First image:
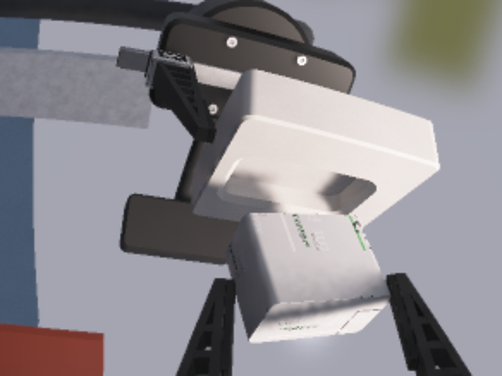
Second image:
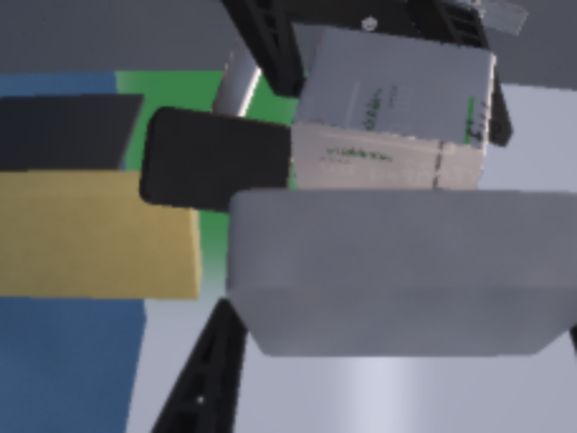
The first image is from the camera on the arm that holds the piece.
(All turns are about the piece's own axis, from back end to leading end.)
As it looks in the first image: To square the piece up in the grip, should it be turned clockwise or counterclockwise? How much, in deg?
Counterclockwise, 22 deg
